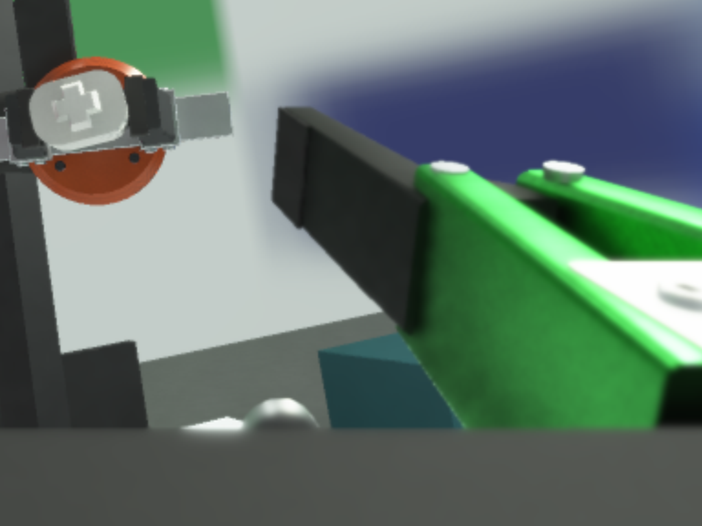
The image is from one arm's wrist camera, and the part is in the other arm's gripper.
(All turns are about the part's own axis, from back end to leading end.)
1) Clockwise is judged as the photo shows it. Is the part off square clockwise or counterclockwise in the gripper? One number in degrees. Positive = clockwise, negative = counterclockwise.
-7
